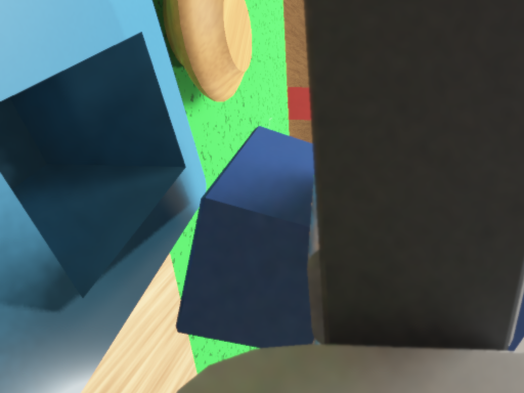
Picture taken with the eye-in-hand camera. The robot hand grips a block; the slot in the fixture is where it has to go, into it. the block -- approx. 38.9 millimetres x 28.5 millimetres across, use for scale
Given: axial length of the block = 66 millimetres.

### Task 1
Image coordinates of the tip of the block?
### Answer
[220, 214]
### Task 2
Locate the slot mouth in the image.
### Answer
[115, 151]
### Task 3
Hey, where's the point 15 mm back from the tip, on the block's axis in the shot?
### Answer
[292, 234]
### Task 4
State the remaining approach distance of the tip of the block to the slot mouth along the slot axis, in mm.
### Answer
11.9 mm
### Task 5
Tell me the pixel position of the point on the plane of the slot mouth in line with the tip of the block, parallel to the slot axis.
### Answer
[160, 213]
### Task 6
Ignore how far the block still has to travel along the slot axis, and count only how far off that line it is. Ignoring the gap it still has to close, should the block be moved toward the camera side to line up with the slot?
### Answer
Yes
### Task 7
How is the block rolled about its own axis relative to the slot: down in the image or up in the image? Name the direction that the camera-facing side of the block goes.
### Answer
Up
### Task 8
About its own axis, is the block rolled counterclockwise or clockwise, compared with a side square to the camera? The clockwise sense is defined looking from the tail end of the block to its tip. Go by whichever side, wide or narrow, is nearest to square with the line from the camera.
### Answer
Counterclockwise
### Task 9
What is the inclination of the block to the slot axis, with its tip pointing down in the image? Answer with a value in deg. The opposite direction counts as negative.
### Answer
-16
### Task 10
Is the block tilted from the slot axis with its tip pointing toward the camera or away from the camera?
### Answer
Toward
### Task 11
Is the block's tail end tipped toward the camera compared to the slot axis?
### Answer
No
